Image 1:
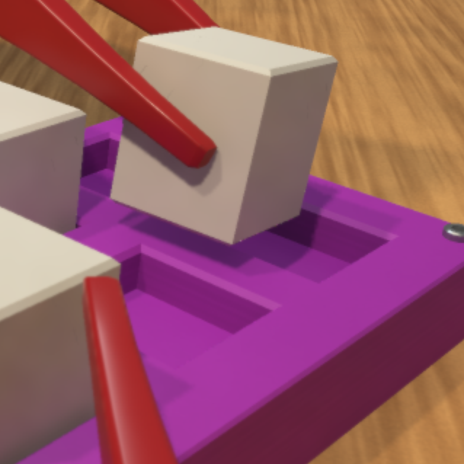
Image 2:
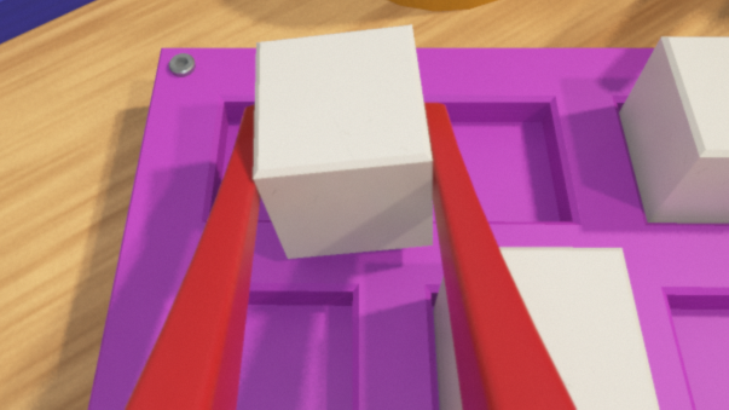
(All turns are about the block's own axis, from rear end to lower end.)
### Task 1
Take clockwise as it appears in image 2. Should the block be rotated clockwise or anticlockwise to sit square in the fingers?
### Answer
clockwise
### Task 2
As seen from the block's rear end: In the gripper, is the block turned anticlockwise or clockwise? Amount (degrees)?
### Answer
3° anticlockwise
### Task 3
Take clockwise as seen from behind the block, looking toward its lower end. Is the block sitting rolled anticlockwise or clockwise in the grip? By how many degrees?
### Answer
3° anticlockwise
